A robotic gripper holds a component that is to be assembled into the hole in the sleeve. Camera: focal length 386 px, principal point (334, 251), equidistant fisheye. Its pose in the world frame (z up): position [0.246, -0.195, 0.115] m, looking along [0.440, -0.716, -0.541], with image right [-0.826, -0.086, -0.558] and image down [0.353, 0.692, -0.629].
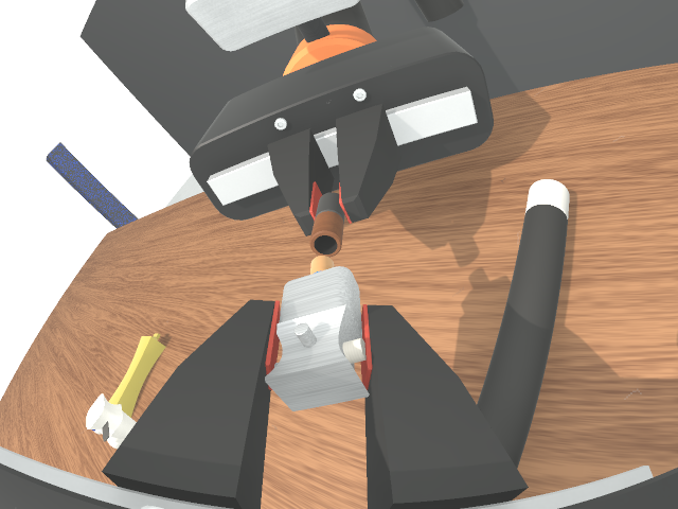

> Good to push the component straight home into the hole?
Not yet. Swing the component's back end 4° left, pivoting on its tip. Then push it straight in.

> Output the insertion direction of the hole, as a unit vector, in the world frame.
[0.09, -0.99, -0.11]

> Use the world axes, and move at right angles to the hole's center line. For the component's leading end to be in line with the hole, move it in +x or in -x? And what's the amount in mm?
0.0 mm

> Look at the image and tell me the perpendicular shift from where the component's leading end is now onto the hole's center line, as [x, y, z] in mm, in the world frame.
[0.0, 0.0, 0.0]
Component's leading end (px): (322, 264)
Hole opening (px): (325, 245)
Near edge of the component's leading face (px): (323, 255)
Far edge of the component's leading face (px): (321, 273)
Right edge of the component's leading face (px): (333, 265)
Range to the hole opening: 10.6 cm
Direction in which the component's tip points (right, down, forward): [0.00, -0.59, 0.81]
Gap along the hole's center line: 8.6 mm
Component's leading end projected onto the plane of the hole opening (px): (325, 245)
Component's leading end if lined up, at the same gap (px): (322, 264)
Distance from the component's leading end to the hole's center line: 0.0 mm
